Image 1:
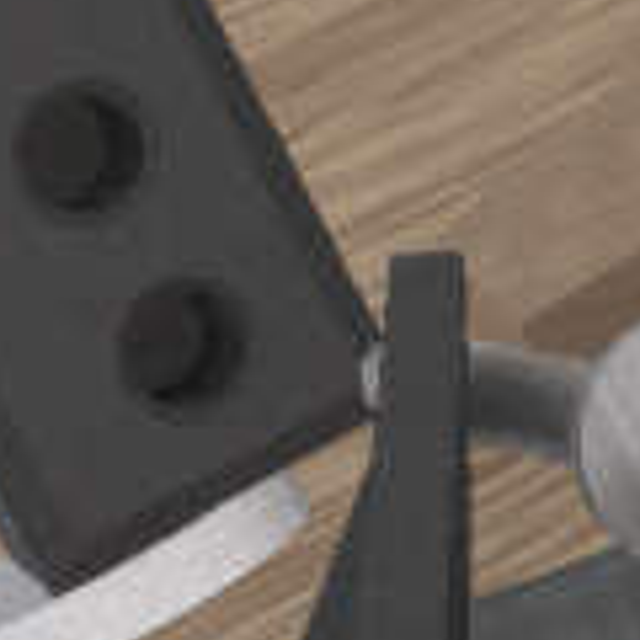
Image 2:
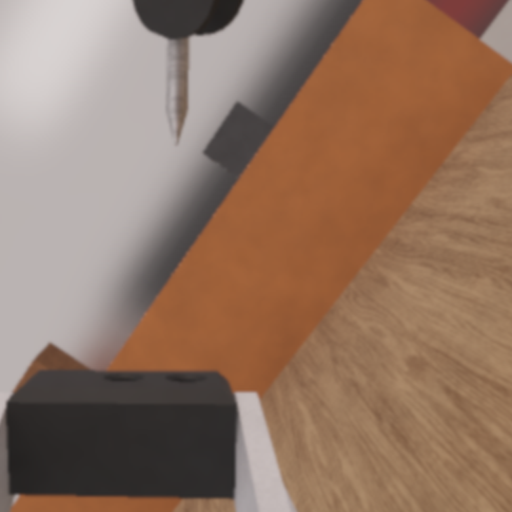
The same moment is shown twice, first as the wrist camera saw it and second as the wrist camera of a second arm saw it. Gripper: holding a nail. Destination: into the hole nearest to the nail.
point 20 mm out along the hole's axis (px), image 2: (187, 272)
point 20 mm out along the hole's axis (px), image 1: (264, 381)
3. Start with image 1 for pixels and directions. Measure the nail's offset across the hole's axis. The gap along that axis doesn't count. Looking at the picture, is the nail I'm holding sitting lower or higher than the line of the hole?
higher
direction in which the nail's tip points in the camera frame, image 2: [-0.02, 0.99, 0.10]
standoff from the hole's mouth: 43.0 mm
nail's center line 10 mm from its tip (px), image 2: (177, 88)
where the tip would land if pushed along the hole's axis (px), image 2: (174, 376)
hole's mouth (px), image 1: (190, 350)
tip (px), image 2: (176, 145)
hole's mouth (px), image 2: (186, 377)
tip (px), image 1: (367, 368)
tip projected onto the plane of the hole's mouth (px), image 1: (188, 304)
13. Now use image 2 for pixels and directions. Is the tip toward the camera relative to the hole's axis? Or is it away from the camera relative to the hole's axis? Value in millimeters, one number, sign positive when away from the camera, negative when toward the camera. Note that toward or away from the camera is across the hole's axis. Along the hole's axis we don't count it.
1.0
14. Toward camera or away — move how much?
1.0 mm toward the camera.
